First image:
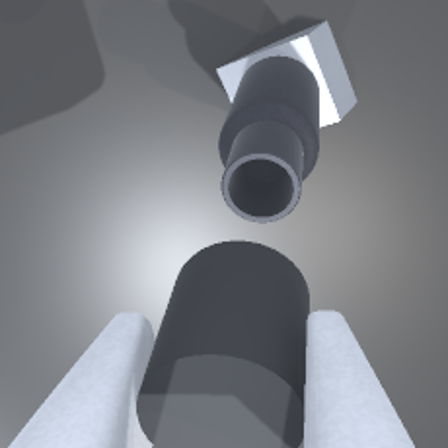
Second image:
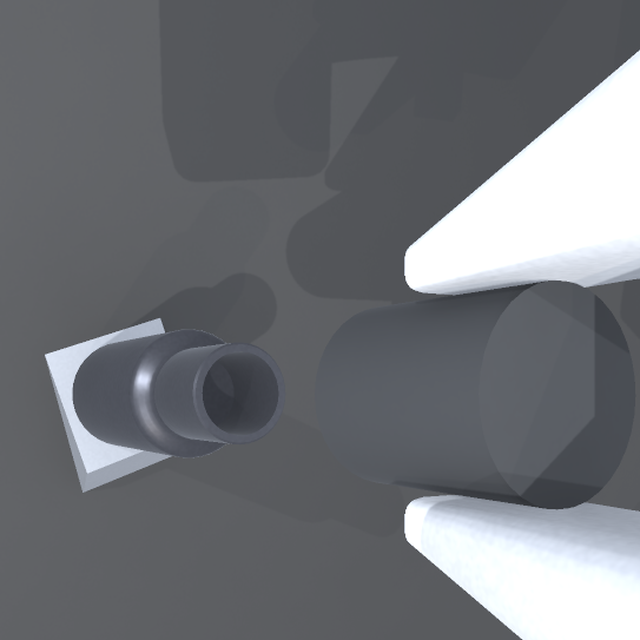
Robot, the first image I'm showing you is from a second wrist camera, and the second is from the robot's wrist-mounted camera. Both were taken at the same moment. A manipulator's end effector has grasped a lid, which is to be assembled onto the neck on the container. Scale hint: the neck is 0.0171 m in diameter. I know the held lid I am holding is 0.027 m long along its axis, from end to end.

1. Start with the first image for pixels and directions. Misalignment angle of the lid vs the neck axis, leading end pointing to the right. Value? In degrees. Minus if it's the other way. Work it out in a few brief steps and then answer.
Leading end at [241, 299]
20 mm back along its center line: [226, 384]
If it were straight, that would be at [227, 388]
The difference has a component of 1.1 px to the left
At about 7.46 px/mm, that's 1.1 / 7.46 = 0.1 mm
Its rear end leans asin(0.1 / 20) = 0° that way
Answer: 0
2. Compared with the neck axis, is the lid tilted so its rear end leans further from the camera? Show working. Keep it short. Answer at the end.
If it were straight, the lid would be seen about 37° from end-on
It's seen about 35° from end-on
Its rear end leans 37 - 35 = 2° nearer to the camera, so its leading end points further from the camera
Answer: no
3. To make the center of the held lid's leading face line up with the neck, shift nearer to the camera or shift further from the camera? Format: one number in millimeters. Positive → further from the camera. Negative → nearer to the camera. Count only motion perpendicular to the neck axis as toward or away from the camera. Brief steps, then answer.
The first image: leading end at [241, 299], neck at [260, 188]
The second image: leading end at [387, 394], neck at [241, 393]
Let g be the gap along the axis, d the offset away from the first image's camera, and s the offset to the right in the first image
s ≈ 0.1 mm
In the first image it looks 17.7 mm out along the axis: 0.46 g + 0.89 d = 17.7
In the second image it looks 17.9 mm out along the axis: 0.43 g - 0.88 d - 0.2 s = 17.9
Solving: g = 40.0 mm, d = -0.8 mm
Answer: 0.8
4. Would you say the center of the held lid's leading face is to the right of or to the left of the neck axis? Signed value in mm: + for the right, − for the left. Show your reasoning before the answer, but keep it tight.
Leading end at [241, 299], neck at [260, 188]
Gap along the axis ≈ 40.3 mm
Pushed straight on, it lands at [261, 185]
Its miss has a component of 0.3 px to the right
Scale that way ≈ 4.73 px/mm
Offset = 0.3 / 4.73 = 0.1 mm
Answer: 0.1
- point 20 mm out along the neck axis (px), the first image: [252, 237]
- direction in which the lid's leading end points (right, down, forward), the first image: [0.01, -0.61, 0.80]
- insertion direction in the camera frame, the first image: [0.01, -0.64, 0.77]
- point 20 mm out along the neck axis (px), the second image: [300, 393]
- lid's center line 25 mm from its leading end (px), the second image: [547, 394]
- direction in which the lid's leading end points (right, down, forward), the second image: [-0.52, 0.00, 0.85]
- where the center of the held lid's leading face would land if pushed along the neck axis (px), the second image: [245, 394]
